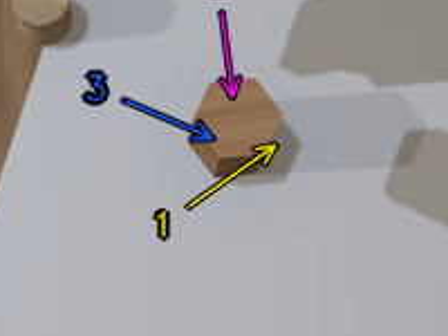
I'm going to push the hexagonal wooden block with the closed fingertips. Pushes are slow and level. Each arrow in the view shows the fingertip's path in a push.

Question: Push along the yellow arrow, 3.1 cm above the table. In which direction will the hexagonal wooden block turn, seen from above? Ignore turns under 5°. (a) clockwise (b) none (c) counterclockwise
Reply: c
